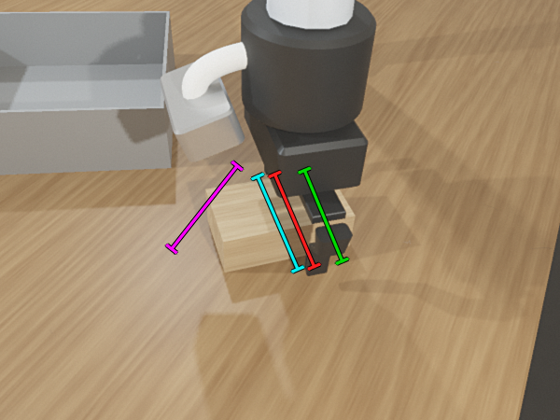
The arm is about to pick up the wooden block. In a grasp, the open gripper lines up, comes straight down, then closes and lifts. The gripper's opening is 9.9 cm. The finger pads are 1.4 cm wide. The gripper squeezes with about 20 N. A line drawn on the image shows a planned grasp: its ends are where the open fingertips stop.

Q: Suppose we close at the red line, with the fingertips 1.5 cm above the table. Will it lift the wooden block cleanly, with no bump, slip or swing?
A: Yes.
